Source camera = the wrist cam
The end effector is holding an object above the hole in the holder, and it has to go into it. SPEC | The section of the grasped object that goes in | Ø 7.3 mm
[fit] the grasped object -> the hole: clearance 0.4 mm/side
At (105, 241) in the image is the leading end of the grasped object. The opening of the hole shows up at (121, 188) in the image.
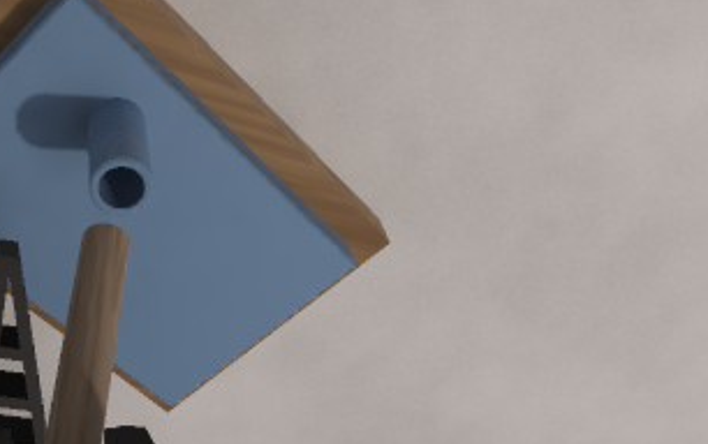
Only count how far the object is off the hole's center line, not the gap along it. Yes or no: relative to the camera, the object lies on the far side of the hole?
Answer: No

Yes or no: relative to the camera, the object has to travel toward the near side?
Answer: No

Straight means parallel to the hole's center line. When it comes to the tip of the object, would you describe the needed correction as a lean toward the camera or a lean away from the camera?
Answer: Away

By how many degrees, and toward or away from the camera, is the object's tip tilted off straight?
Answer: 10.5 degrees, toward the camera.

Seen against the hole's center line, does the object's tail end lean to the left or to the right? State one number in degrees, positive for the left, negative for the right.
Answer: 8.1

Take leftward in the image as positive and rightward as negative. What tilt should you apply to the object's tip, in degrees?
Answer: 8.1°
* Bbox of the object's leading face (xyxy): [82, 223, 129, 259]
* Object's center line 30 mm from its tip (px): (81, 394)
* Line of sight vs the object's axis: 42.6°
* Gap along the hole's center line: 23.8 mm
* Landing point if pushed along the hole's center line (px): (102, 167)
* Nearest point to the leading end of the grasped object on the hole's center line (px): (126, 263)
